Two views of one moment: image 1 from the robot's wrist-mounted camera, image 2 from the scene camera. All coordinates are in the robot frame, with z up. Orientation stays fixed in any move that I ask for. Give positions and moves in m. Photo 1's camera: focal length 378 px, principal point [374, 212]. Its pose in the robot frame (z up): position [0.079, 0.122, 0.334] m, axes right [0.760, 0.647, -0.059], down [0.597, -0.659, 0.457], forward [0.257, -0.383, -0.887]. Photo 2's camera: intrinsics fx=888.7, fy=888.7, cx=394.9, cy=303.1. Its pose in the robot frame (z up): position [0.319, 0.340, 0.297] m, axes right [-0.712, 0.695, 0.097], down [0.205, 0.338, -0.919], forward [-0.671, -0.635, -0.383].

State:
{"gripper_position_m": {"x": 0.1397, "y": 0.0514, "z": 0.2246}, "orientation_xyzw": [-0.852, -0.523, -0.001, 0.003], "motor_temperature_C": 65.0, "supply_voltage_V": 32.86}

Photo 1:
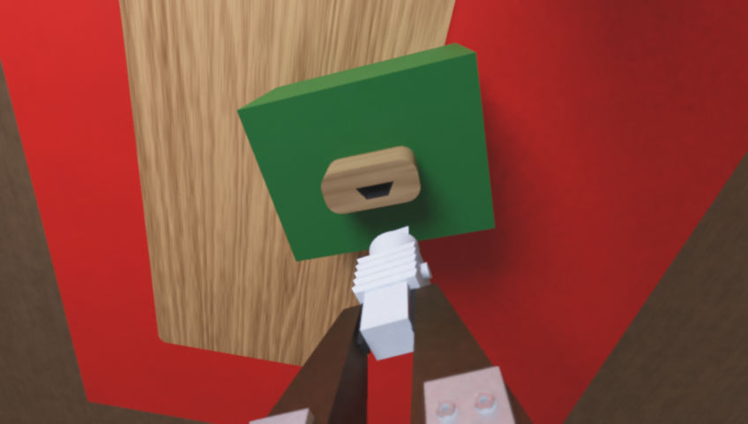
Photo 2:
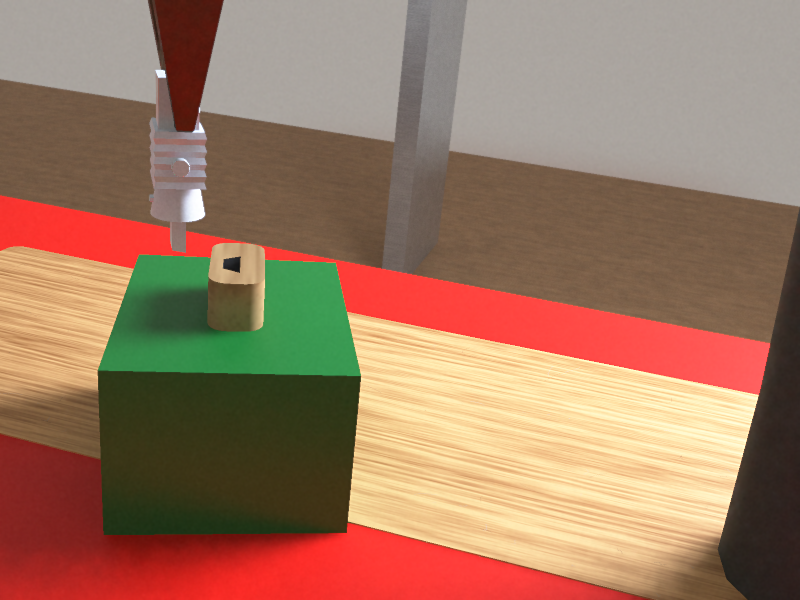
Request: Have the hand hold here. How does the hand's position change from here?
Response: {"x": 0.0000, "y": 0.0000, "z": 0.0000}
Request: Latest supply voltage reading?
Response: 32.86 V
